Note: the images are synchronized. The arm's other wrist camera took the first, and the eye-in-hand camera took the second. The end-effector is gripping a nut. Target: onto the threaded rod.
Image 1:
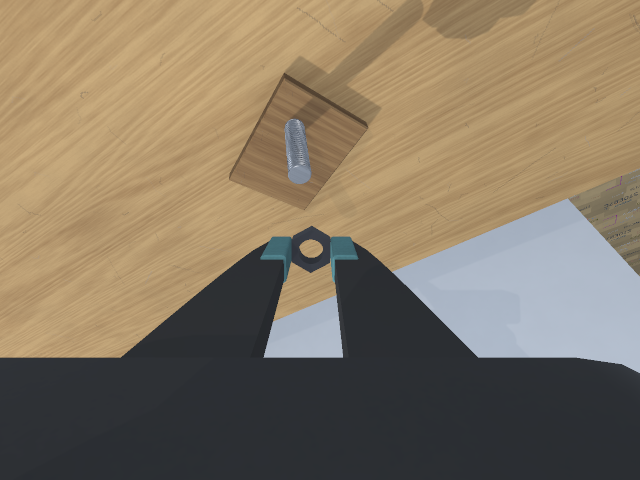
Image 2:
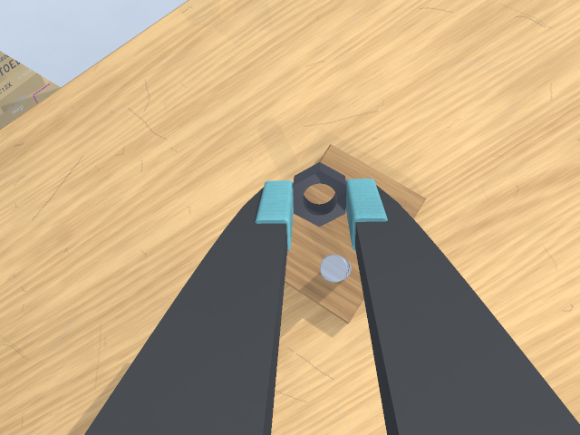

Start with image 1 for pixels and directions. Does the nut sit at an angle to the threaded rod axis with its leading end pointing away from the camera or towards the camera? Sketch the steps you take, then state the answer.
If it were straight, the nut would be seen about 48° from end-on
It's seen about 16° from end-on
Its back end leans 48 - 16 = 32° towards the camera, so its leading end points away from the camera
Final answer: Away

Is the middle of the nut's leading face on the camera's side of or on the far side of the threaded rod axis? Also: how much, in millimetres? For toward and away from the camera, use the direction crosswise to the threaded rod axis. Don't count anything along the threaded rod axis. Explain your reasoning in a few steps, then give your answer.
Leading end at [311, 246], threaded rod at [299, 175]
Gap along the axis ≈ 17.6 mm
Pushed straight on, it lands at [308, 218]
Its miss has a component of 43.7 px away from the camera
Scale that way ≈ 1.73 px/mm
Offset = 43.7 / 1.73 = 25.3 mm
Final answer: 25.3 mm to the far side

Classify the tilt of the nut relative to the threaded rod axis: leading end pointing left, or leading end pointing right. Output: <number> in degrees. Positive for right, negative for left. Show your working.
Leading end at [311, 246]
10 mm back along its center line: [310, 252]
If it were straight, that would be at [313, 264]
The difference has a component of 1.5 px left
At about 2.43 px/mm, that's 1.5 / 2.43 = 0.6 mm
Its back end leans asin(0.6 / 10) = 3° that way, so its leading end points right
Final answer: +3

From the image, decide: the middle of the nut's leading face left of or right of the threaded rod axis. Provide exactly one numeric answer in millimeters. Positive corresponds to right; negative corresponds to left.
+1.3
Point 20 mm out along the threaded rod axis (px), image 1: [303, 207]
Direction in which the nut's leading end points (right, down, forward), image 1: [0.00, -0.26, 0.97]
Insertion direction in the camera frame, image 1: [-0.11, -0.73, 0.68]
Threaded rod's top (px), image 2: [333, 268]
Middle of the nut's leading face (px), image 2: [319, 189]
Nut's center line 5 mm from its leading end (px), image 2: [319, 195]
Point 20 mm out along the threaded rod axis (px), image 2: [328, 268]
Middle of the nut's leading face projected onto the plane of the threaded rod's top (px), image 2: [324, 197]

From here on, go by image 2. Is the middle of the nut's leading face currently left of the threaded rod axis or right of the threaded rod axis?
Left
